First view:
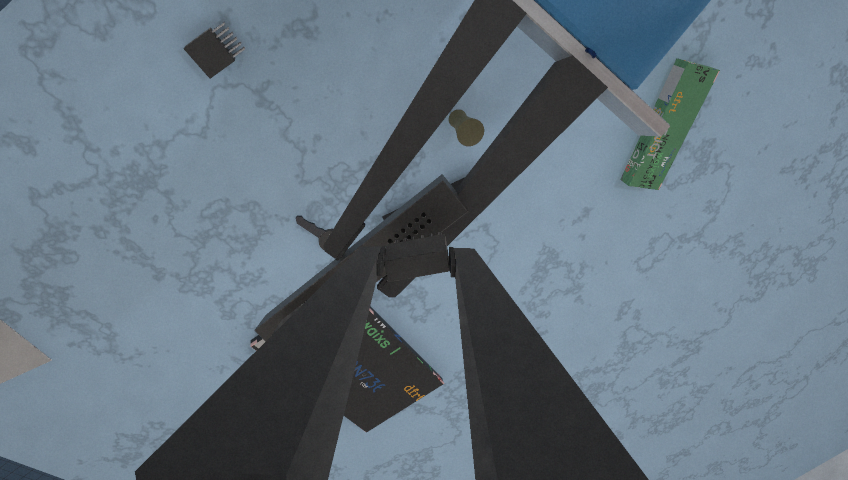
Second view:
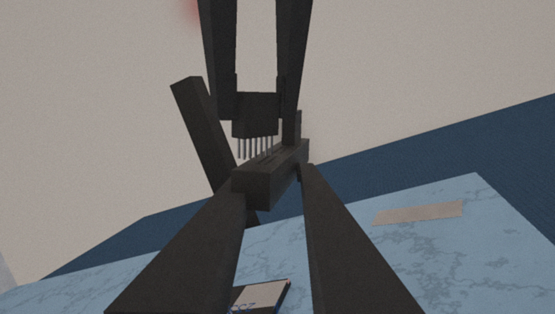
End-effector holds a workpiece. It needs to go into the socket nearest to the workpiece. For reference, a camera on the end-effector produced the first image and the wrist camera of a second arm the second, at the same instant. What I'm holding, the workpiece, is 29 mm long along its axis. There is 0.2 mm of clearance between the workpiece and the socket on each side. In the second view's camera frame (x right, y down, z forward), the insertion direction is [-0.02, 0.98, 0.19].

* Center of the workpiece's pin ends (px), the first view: [418, 241]
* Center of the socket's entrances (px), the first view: [409, 231]
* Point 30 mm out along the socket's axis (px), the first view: [405, 255]
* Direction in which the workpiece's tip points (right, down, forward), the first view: [0.02, -0.29, 0.96]
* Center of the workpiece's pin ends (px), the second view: [255, 156]
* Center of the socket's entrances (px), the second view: [267, 159]
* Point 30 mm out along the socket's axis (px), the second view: [268, 93]
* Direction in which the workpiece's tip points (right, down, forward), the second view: [-0.02, 0.98, 0.19]
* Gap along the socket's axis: 1.4 mm
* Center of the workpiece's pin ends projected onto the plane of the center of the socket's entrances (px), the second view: [255, 159]
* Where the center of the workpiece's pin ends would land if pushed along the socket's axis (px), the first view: [419, 240]

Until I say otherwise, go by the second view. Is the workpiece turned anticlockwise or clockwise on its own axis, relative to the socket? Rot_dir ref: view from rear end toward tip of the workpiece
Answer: Clockwise

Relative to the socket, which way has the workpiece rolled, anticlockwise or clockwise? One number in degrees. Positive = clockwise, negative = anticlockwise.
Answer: 28

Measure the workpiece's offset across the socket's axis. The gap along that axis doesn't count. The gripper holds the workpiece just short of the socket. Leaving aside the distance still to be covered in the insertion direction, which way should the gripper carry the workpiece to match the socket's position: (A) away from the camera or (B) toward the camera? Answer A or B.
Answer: B

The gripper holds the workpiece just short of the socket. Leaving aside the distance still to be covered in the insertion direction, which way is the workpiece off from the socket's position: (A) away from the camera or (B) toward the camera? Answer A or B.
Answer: A

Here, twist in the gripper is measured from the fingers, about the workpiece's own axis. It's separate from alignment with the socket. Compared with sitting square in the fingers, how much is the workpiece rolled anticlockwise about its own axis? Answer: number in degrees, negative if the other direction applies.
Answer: 12
